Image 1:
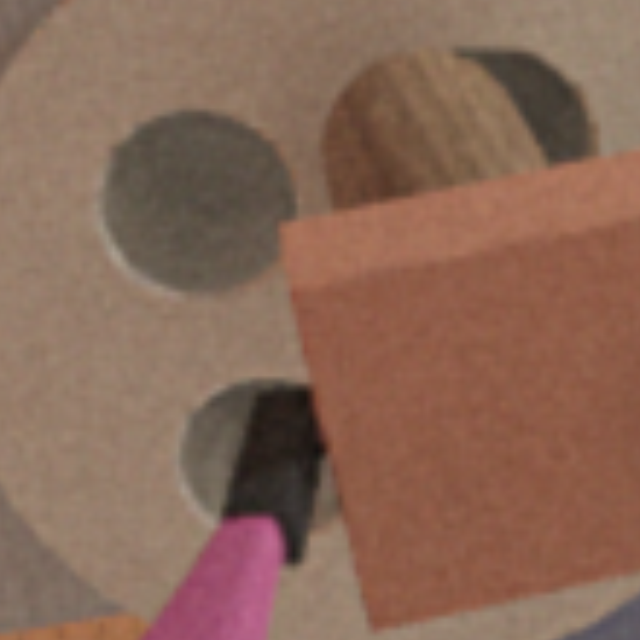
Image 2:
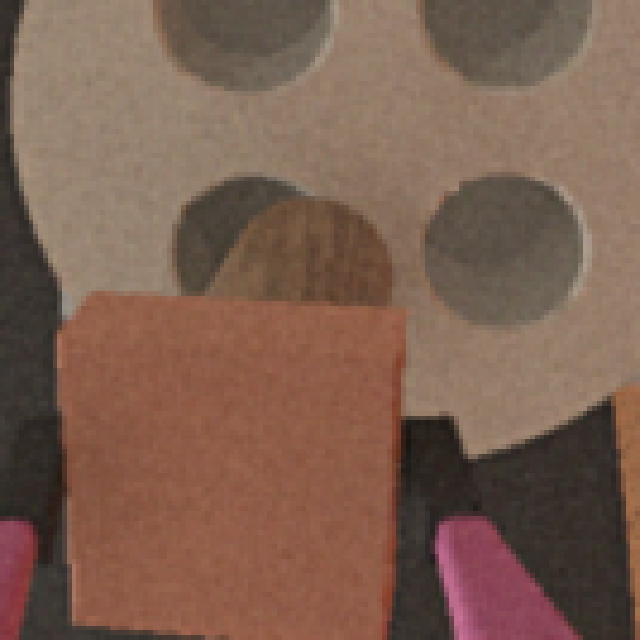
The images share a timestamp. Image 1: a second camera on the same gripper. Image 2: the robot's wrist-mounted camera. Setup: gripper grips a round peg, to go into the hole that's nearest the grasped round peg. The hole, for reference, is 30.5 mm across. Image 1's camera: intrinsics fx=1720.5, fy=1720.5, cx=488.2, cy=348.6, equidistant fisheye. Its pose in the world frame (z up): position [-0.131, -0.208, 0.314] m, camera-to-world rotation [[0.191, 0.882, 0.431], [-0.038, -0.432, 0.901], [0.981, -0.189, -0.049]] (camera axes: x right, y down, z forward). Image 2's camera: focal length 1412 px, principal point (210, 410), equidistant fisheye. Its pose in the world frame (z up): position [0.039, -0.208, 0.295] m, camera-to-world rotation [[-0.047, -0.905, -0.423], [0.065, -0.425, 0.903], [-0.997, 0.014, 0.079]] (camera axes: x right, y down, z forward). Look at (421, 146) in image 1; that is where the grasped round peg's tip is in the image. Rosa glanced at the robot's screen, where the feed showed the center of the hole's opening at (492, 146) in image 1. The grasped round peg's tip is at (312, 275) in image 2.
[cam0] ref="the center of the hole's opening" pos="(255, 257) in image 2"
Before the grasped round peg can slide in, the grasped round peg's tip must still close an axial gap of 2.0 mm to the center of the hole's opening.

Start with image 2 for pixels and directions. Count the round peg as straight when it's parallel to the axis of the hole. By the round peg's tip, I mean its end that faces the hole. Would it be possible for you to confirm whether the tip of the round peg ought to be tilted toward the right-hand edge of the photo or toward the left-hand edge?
It ought to be tilted toward the left-hand edge.
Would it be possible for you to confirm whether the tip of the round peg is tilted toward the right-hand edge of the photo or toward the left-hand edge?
It is tilted toward the right-hand edge.
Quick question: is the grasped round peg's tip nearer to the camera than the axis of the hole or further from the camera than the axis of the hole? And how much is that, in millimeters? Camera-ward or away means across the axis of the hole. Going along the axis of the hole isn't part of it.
2 mm further
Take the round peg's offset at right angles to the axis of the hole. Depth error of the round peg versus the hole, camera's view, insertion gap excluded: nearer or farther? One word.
farther
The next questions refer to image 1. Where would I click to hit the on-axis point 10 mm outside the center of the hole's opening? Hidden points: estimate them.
(495, 169)
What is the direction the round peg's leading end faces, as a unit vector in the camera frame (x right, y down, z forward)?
[-0.16, -0.43, 0.89]
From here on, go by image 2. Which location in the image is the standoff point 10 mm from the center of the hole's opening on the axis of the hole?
(253, 276)
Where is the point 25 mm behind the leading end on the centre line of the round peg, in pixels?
(294, 322)
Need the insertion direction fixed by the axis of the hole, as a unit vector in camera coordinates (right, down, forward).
[0.07, -0.43, 0.90]
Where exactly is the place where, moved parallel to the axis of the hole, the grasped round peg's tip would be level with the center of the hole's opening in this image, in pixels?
(312, 271)
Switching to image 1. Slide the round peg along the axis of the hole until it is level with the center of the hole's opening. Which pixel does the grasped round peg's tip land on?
(420, 142)
